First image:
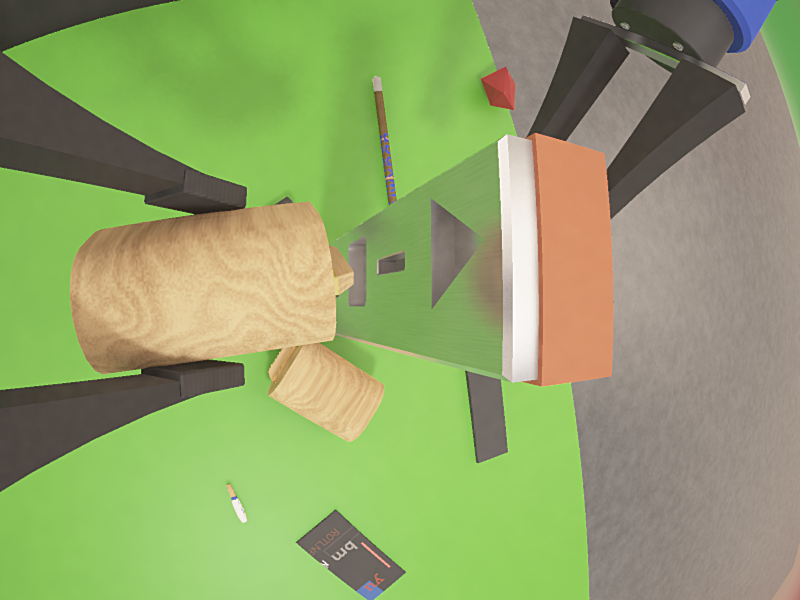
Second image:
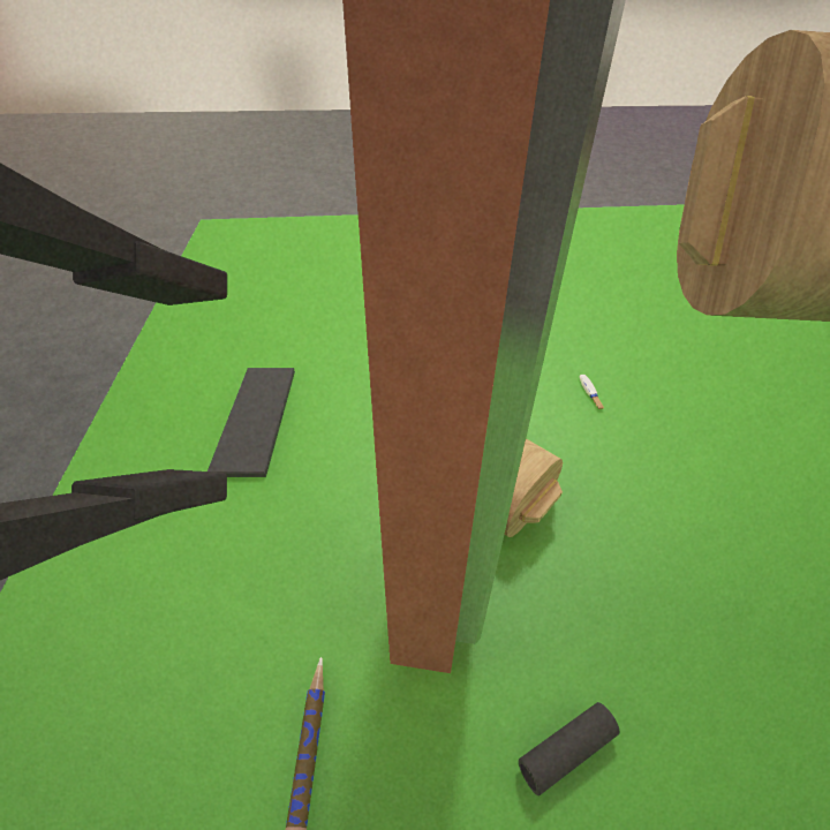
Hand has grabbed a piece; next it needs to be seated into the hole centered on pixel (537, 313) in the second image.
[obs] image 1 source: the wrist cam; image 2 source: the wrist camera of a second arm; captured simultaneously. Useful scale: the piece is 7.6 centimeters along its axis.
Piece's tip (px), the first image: [344, 264]
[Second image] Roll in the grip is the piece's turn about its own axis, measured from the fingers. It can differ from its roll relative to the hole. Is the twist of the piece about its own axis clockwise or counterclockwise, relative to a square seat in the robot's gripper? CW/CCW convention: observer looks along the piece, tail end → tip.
Clockwise
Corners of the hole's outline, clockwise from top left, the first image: [377, 259], [404, 251], [404, 269], [377, 274]
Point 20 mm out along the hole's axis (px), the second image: [623, 321]
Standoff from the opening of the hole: 25.7 mm
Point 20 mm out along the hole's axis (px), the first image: [339, 262]
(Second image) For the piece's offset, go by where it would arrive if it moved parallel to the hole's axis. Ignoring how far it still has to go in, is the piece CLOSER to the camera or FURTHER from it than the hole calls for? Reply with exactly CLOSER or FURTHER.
CLOSER
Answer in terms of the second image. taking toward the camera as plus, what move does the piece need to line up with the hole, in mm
-9.0 mm
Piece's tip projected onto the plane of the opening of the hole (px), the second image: [562, 176]
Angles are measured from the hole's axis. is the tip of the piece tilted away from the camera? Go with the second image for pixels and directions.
no
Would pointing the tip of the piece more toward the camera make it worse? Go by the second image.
Yes
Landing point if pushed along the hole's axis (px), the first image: [421, 267]
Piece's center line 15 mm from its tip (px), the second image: [767, 188]
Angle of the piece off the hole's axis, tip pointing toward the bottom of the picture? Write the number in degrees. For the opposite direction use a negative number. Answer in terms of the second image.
1.0
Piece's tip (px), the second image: [694, 184]
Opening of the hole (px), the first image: [389, 264]
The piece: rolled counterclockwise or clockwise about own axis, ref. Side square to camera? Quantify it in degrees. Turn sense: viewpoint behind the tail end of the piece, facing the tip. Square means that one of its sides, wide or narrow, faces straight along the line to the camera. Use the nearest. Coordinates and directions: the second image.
8.8 deg clockwise
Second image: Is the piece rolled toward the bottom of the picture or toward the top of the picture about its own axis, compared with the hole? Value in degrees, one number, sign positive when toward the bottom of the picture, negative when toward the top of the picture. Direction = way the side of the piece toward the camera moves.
-25.8
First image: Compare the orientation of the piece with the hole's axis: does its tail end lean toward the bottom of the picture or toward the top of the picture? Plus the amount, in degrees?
8.2 deg down
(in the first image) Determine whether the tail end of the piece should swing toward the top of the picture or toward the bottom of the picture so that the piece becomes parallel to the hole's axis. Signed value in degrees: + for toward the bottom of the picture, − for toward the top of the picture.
-8.2
